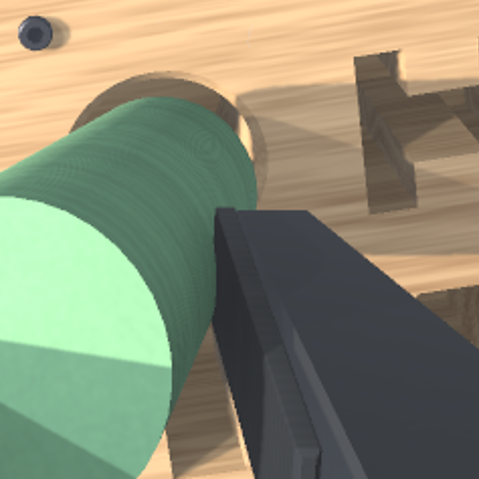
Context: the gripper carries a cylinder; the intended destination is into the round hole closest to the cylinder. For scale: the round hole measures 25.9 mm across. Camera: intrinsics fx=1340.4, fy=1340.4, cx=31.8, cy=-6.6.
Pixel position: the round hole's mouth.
(164, 168)
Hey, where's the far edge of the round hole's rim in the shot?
(185, 248)
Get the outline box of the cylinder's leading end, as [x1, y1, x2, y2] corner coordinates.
[70, 96, 257, 284]
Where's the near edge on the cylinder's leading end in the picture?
(144, 97)
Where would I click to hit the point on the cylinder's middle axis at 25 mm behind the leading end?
(129, 226)
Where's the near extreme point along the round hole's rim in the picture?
(143, 84)
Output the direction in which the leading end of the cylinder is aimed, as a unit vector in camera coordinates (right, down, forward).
[0.24, -0.02, 0.97]
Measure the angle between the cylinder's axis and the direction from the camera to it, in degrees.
12
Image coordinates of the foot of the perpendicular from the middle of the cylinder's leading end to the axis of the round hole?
(175, 208)
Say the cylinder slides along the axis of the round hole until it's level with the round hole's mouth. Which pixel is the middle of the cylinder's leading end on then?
(152, 151)
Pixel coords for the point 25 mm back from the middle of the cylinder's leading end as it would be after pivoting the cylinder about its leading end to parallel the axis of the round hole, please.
(186, 287)
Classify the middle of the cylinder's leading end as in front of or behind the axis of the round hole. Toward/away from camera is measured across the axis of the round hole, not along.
in front
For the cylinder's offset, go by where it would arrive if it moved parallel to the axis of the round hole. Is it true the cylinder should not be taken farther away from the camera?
No
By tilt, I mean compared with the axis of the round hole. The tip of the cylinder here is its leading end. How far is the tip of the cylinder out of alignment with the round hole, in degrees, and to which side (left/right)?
10 degrees, right
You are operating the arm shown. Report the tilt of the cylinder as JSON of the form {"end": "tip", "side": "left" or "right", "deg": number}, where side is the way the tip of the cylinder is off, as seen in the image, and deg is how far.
{"end": "tip", "side": "right", "deg": 10}
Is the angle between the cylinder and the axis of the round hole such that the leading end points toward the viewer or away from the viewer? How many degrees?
19° away
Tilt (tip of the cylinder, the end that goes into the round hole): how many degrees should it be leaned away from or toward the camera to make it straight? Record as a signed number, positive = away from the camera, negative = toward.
-19°
